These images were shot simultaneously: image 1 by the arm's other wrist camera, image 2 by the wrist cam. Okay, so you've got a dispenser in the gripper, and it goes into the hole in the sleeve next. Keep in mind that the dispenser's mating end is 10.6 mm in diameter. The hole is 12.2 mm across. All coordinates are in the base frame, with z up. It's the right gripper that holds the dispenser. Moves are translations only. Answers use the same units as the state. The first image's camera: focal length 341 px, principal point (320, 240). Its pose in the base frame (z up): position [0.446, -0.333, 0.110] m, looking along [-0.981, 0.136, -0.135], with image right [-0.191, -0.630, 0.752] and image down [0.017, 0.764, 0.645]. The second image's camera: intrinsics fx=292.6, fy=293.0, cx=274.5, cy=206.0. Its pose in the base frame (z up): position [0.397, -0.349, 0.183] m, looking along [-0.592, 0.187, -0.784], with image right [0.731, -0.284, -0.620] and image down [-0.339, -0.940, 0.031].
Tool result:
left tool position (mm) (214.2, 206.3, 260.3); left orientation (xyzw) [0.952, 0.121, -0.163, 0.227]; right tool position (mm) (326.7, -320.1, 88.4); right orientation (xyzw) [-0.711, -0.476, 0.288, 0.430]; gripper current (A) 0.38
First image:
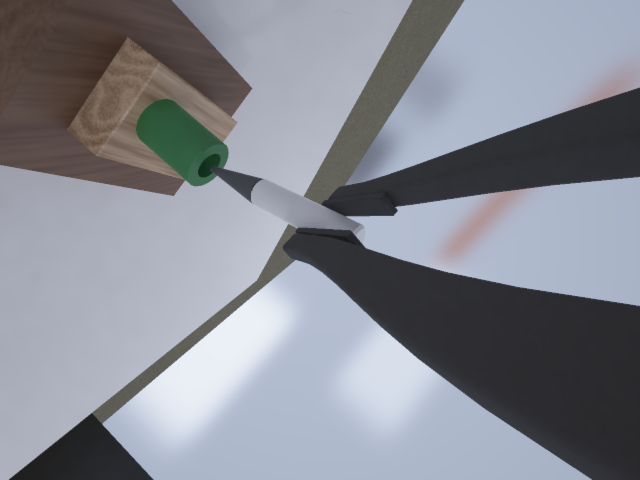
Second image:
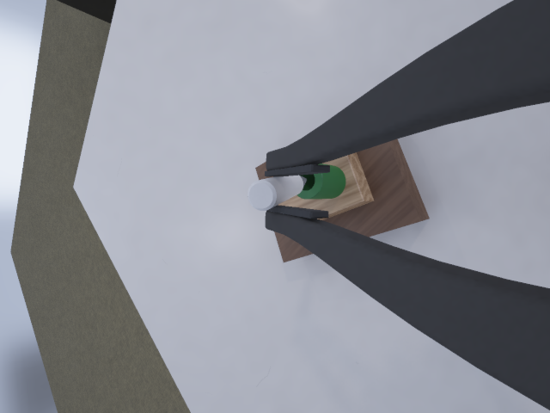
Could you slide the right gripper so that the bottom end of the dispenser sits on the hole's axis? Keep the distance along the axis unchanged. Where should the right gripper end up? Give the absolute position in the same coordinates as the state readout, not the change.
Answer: (326.4, -320.2, 88.4)
